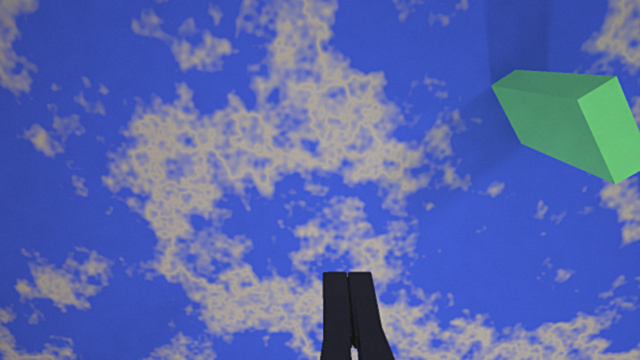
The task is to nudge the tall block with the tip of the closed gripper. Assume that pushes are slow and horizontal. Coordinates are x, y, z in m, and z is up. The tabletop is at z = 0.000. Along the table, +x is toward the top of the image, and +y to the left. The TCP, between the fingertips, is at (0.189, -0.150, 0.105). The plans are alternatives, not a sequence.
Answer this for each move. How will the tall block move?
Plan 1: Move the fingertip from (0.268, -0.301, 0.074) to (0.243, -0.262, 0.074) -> It starts to tip over.
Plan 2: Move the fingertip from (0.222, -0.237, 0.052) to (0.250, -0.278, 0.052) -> It starts to tip over.
